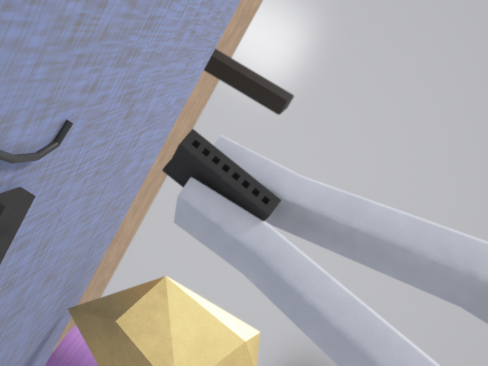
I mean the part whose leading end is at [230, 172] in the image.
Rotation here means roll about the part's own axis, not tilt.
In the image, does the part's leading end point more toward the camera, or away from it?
Toward

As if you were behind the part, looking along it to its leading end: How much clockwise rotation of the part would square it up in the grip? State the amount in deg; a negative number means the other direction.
4

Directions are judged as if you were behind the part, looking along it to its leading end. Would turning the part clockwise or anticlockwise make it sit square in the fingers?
Clockwise
